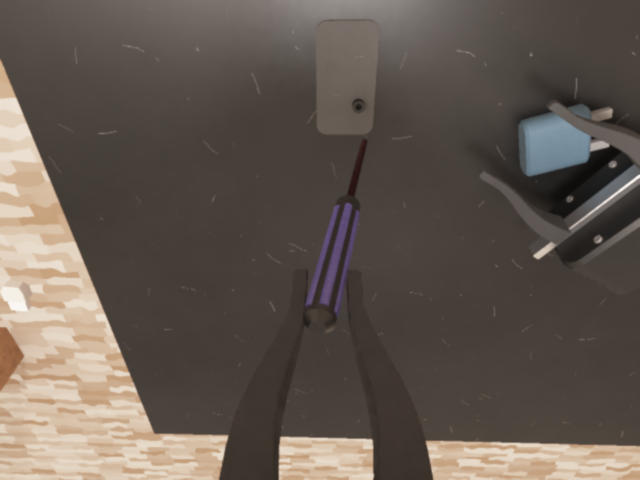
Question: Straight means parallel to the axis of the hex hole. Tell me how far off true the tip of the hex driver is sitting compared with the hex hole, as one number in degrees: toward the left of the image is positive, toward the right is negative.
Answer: -9°
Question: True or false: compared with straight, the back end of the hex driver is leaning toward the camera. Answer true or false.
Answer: true
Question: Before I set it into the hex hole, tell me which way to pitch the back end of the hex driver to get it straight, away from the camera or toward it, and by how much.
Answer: Away from the camera by 3°
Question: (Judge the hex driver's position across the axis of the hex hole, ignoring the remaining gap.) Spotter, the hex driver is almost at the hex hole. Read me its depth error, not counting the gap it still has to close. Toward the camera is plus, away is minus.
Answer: +3 mm
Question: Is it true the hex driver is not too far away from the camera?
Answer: Yes
